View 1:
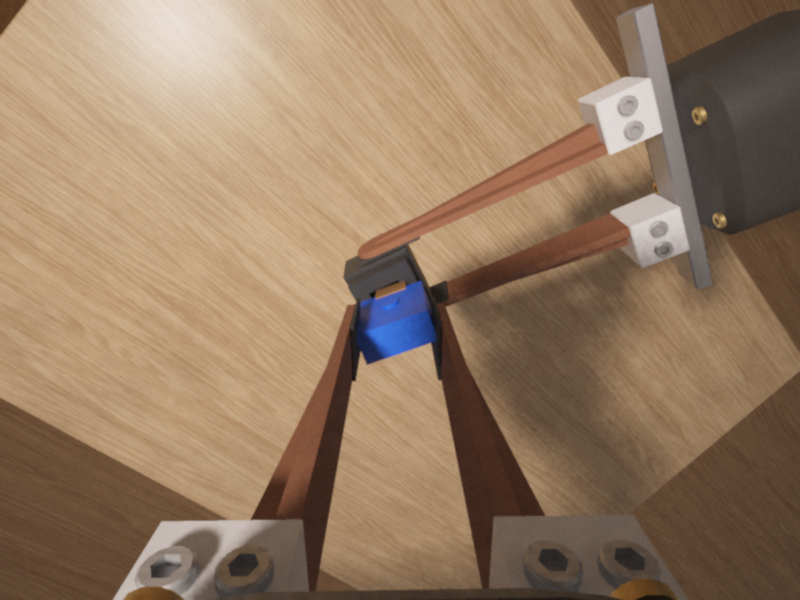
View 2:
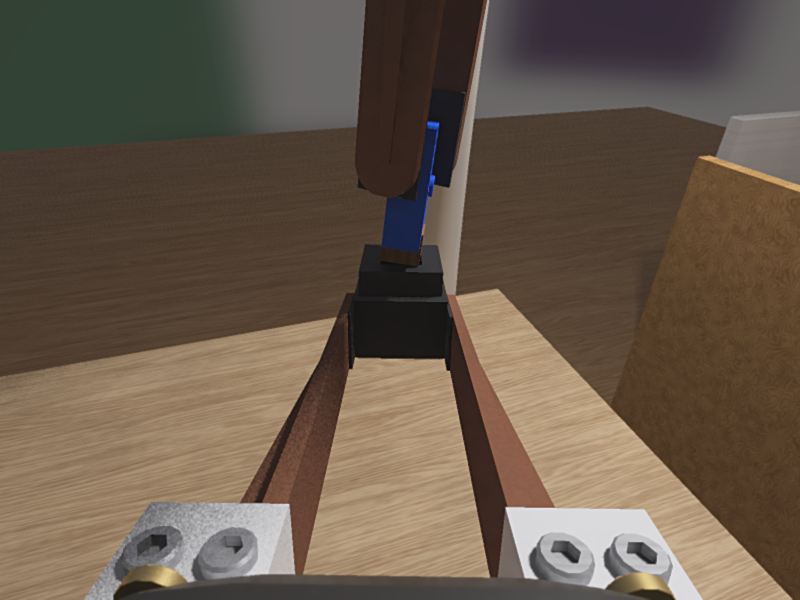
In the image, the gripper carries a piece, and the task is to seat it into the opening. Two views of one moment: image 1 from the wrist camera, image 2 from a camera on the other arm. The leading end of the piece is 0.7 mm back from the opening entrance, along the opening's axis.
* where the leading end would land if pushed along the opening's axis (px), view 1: (395,297)
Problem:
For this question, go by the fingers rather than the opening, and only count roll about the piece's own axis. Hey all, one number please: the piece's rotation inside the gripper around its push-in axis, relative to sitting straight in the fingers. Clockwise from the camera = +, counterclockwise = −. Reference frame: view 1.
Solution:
-20.0°
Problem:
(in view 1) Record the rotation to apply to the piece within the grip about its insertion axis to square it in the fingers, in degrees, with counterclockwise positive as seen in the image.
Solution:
-20.0°
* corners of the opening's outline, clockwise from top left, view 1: (368,293), (398,279), (412,306), (383,319)
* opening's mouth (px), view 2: (401,257)
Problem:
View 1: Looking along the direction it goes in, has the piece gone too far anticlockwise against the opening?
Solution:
No
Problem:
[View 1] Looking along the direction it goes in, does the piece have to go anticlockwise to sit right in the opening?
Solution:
Yes
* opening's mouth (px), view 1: (390,300)
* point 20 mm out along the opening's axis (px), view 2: (402,187)
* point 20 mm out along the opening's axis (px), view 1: (393,325)
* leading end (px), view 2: (401,257)
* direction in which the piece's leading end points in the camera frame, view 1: [-0.01, -0.31, 0.95]
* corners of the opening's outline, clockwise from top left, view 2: (381,250), (420,250), (422,264), (380,264)
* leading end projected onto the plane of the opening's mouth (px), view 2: (401,259)
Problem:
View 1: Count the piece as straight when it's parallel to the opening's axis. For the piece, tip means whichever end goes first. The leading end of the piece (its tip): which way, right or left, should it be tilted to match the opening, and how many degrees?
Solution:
Left, 2.0°
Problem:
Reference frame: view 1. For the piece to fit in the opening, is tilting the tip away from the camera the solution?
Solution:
No
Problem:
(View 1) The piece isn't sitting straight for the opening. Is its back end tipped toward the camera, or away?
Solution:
Toward
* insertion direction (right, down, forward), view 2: [-0.01, 0.90, 0.43]
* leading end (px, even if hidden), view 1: (395,298)
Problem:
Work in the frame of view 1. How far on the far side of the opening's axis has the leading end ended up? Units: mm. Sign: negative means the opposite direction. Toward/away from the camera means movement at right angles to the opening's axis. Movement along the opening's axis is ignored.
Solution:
-0.7
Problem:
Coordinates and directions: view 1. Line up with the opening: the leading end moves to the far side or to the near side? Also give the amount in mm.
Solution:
far side, 0.7 mm
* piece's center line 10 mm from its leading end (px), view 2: (405,223)
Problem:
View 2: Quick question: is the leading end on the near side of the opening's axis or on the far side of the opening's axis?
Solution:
near side
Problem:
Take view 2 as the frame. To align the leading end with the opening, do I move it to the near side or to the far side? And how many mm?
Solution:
far side, 2.0 mm
